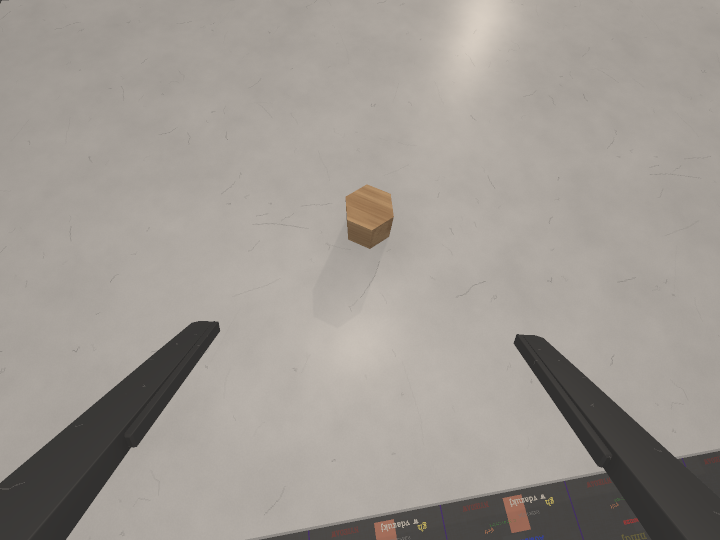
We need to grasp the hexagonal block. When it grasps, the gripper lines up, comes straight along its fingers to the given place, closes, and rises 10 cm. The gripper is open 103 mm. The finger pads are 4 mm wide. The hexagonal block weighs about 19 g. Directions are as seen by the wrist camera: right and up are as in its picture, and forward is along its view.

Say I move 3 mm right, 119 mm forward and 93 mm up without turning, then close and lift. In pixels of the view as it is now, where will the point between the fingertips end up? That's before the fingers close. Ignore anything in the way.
(367, 172)

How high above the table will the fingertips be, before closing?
38 mm

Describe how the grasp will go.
The fingers miss it, and close on air.

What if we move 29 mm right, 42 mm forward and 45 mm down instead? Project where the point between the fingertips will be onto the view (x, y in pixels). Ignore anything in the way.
(423, 406)

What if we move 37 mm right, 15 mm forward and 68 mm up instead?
(458, 154)

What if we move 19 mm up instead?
(367, 277)
